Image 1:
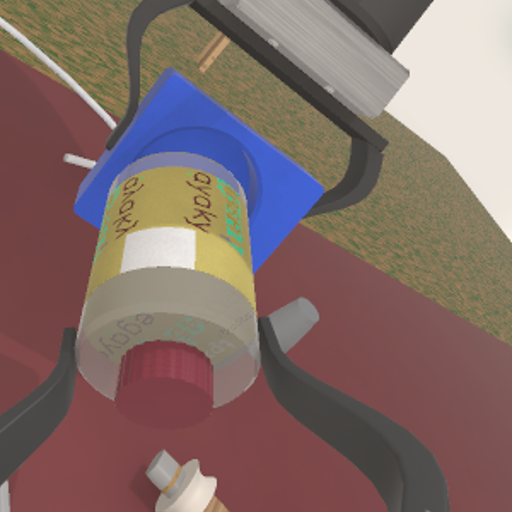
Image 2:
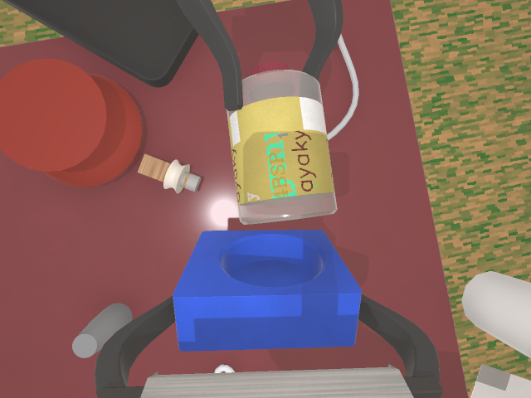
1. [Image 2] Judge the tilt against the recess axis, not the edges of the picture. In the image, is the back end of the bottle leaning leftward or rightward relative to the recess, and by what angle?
Leftward, 8.6°
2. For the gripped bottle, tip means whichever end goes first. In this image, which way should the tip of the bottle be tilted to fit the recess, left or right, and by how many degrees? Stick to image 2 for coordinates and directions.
Left, 8.6 degrees
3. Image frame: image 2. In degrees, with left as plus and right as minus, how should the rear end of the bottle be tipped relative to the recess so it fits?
-8.6°
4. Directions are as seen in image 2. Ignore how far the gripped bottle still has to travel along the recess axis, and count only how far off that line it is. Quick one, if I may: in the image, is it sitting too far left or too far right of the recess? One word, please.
right
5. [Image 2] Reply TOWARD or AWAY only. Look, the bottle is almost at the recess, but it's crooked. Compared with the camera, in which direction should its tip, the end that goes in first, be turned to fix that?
AWAY
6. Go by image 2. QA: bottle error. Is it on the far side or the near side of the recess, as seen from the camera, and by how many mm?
Far side, 4.0 mm
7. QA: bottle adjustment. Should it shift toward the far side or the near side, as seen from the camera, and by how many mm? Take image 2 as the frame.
Near side, 4.0 mm
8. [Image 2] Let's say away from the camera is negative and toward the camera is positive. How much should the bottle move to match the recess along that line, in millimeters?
+4.0 mm
